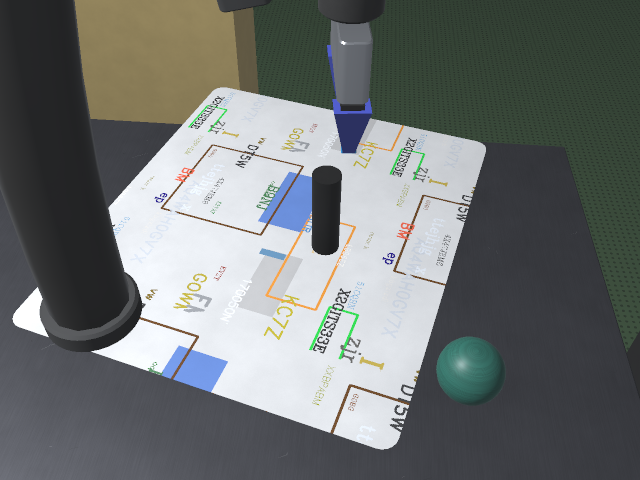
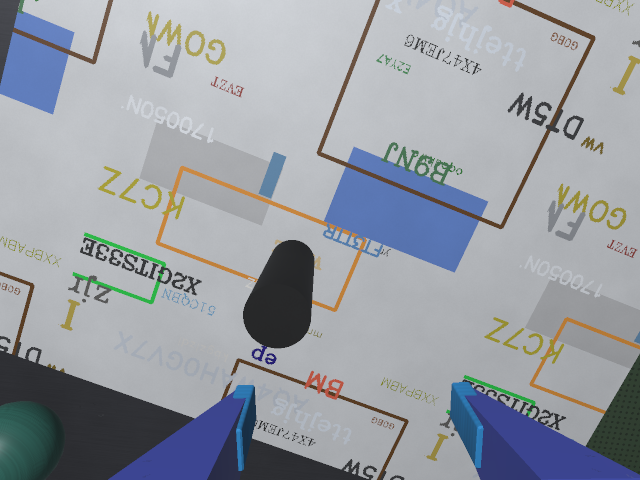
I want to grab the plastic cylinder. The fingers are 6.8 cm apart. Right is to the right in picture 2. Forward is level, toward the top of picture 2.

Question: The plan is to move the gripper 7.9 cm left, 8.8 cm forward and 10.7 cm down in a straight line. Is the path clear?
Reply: Yes.
